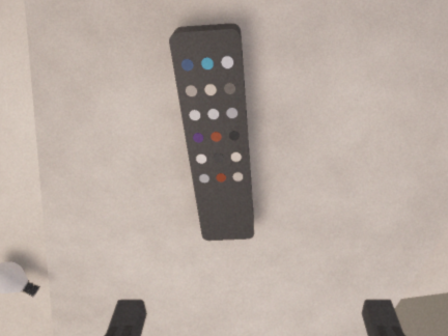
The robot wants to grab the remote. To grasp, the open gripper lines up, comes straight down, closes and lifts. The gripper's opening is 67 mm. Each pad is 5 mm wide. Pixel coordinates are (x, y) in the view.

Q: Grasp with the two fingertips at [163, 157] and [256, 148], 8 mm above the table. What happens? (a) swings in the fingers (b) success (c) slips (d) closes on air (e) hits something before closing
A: b
